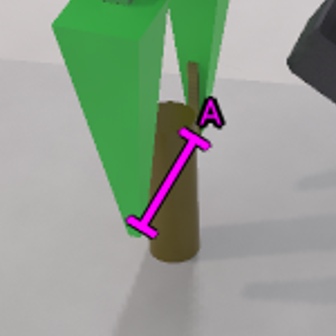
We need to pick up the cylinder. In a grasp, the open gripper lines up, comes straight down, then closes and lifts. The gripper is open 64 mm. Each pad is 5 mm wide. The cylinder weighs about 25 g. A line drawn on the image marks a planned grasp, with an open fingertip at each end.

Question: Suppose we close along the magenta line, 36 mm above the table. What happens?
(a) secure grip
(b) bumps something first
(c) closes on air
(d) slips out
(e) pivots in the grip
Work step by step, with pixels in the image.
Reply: Open fingertips: [141, 226] and [194, 138]
Way in: clear.
The fingers overlap it by 34 mm from their tips.
Width at the pads: 22 mm
Once gripped, the pads press on it head-on.
Weight: about 25 g
Center of mass: [171, 183], 1 mm horizontally from the middle of where it's gripped
The pads can hold that.
Answer: a
